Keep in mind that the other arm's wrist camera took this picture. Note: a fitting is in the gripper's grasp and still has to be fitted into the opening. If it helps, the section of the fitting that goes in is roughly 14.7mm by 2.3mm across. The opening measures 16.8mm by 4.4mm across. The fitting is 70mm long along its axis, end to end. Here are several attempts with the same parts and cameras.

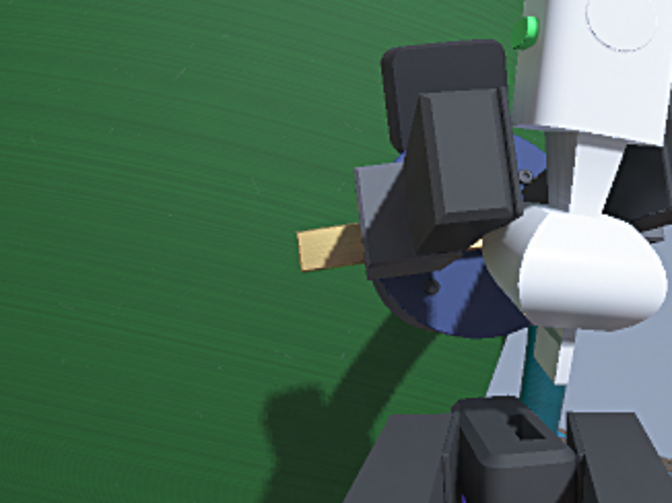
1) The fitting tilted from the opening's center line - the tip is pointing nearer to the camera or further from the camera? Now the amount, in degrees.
8° further
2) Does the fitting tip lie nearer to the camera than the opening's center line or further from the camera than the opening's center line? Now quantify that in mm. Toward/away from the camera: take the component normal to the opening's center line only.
1.8 mm further
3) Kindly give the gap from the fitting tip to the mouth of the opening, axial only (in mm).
10.0

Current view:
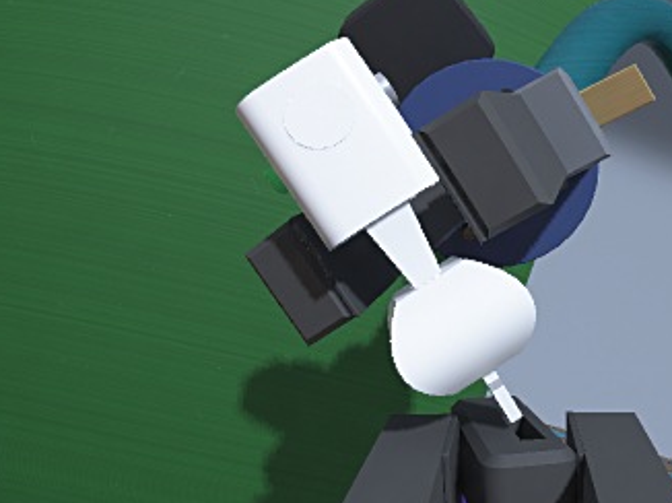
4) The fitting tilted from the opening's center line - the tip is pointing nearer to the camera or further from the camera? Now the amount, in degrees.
8° further
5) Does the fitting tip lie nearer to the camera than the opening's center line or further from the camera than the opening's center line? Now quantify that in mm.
3.8 mm further
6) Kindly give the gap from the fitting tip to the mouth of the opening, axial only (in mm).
2.3

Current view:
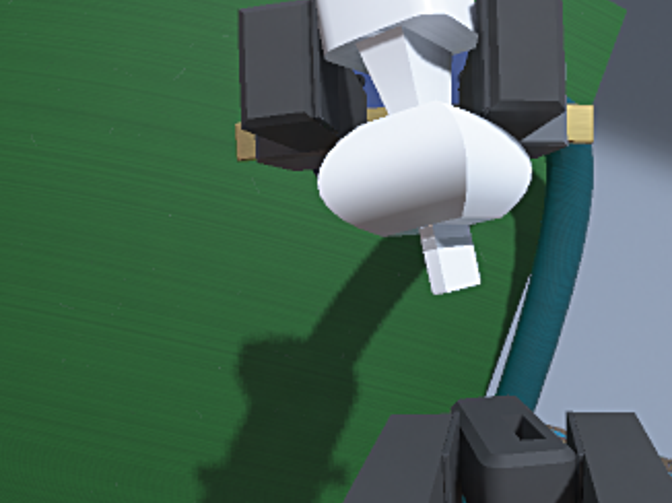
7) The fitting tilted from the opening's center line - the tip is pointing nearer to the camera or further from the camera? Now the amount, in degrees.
2° nearer
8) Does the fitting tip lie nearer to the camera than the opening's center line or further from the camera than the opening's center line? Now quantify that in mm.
7.5 mm nearer
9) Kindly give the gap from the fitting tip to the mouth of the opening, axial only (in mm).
25.6

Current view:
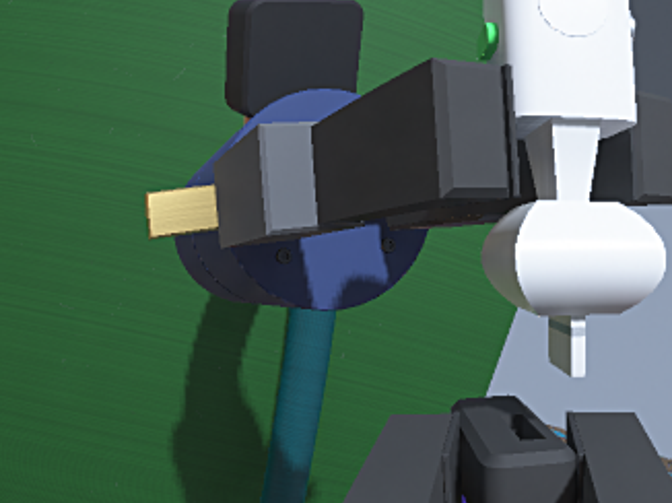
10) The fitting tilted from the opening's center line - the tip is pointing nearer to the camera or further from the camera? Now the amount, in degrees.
0°
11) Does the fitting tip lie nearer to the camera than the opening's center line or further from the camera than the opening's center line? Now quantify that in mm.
0.8 mm nearer
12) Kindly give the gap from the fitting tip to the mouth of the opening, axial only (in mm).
10.6

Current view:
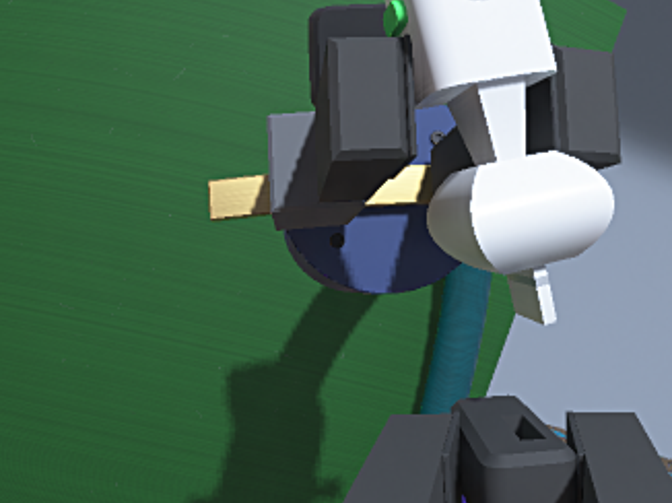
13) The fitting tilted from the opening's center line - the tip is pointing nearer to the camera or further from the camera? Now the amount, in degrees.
7° further
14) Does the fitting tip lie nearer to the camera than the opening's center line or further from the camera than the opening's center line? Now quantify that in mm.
4.5 mm further
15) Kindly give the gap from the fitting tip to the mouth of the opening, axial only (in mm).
19.2
